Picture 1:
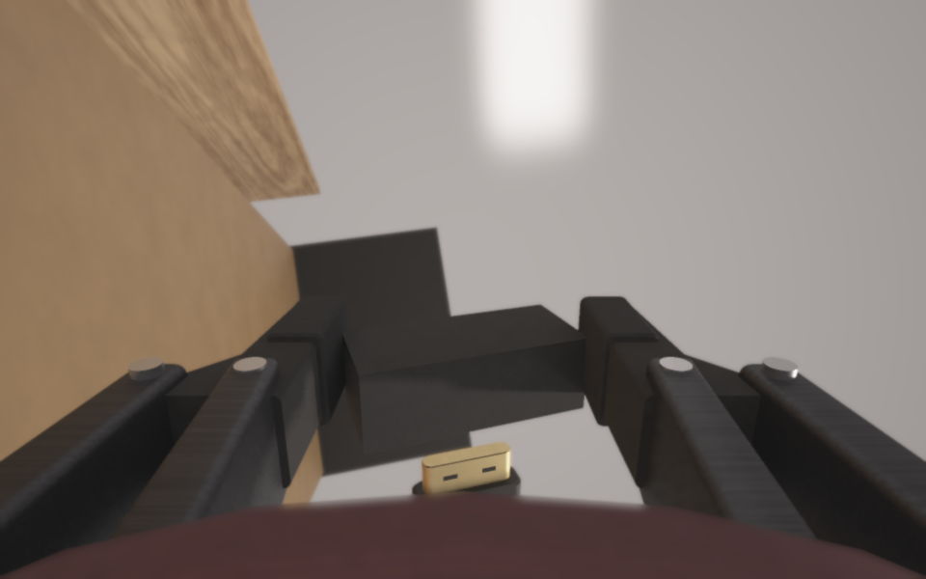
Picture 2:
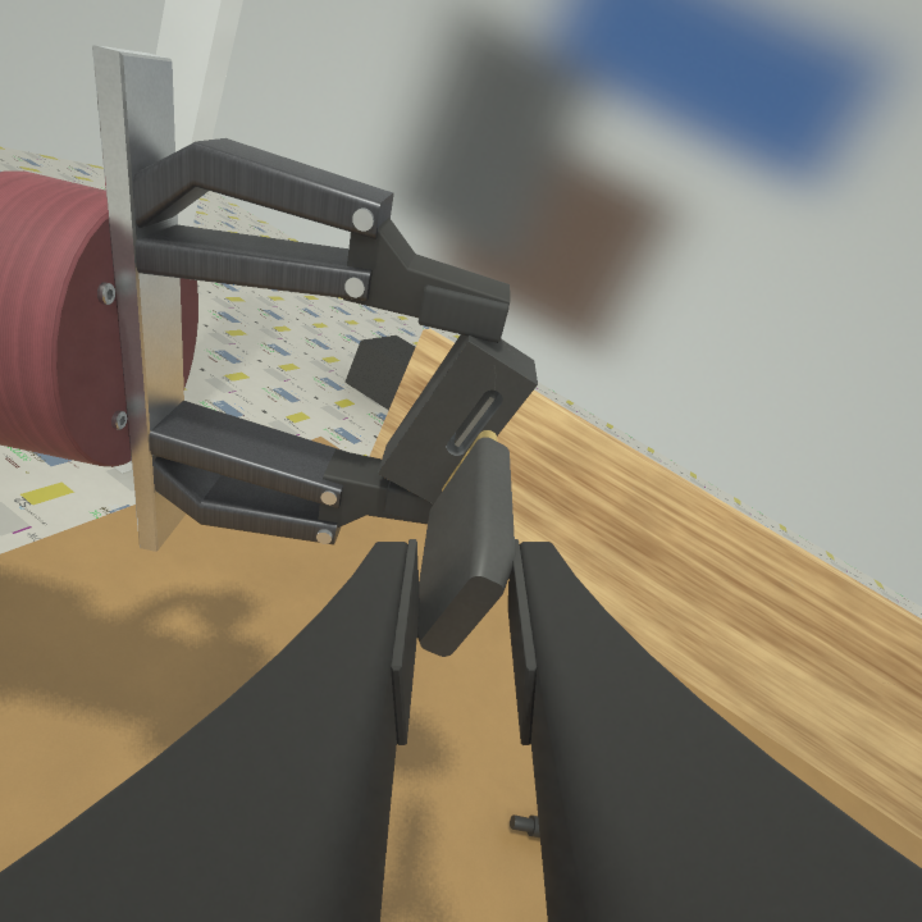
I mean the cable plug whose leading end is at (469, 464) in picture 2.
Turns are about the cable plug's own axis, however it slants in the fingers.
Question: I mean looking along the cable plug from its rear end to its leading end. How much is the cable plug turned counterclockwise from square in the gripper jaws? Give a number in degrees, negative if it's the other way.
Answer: -30
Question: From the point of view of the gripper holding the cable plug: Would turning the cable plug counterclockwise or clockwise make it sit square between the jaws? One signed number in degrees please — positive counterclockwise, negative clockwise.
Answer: 30
